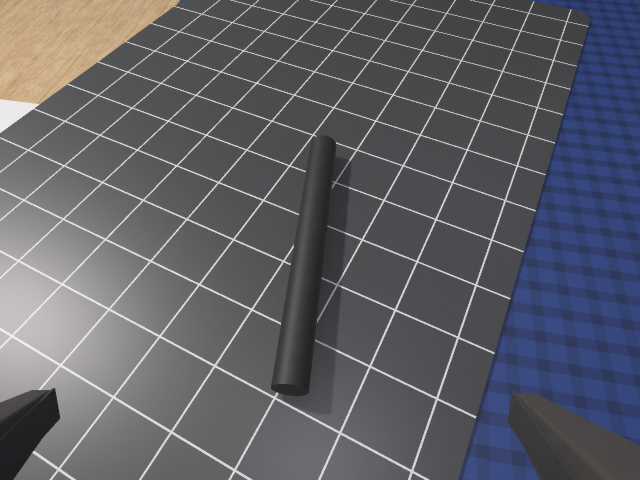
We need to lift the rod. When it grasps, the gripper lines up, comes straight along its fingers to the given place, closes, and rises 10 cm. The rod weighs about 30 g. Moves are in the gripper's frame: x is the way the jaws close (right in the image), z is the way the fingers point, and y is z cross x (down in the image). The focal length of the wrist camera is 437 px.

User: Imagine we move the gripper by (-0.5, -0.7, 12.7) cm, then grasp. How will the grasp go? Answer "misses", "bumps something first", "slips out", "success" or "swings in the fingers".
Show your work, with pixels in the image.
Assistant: Open fingertips: (190, 242) and (402, 243)
Their height above the table: 1.3 cm
Way in: clear.
The fingers overlap it by 1.1 cm from their tips.
Width at the pads: 1.6 cm
Once gripped, the pads press on it about 10° from head-on.
Weight: about 30 g
Center of mass: (309, 244)
The pads can hold that.
Answer: success

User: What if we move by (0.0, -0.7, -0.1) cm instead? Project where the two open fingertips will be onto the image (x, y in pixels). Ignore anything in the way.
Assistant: (50, 379) and (514, 382)

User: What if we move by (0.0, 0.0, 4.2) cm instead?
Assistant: (131, 327) and (458, 328)

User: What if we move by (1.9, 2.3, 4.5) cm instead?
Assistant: (194, 383) and (503, 385)

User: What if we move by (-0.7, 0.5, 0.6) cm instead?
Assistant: (49, 407) and (472, 410)
